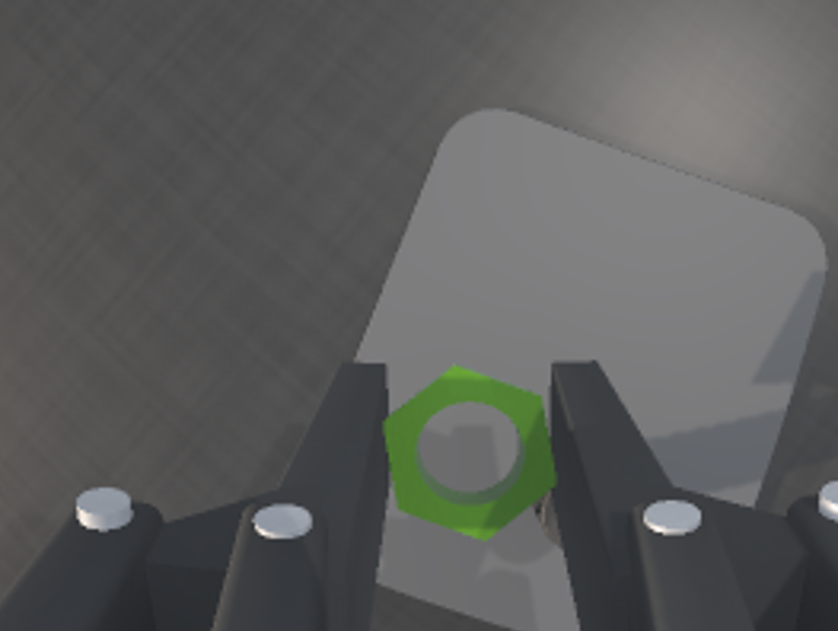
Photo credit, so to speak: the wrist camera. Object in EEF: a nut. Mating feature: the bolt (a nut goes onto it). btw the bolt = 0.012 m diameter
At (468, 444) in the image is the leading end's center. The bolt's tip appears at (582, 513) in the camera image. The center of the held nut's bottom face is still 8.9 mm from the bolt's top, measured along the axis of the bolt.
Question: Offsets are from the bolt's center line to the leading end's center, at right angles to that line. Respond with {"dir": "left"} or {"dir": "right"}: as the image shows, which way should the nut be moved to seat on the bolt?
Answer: {"dir": "right"}

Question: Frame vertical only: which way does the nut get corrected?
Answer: Toward the bottom

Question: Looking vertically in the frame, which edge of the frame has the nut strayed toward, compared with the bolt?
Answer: The top edge

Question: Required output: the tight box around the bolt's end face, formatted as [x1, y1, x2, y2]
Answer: [541, 475, 622, 551]

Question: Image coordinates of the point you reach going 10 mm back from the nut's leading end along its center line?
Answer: (470, 454)

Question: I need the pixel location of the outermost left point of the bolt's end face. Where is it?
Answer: (541, 515)

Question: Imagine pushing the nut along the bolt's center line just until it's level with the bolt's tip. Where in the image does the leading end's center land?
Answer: (467, 437)
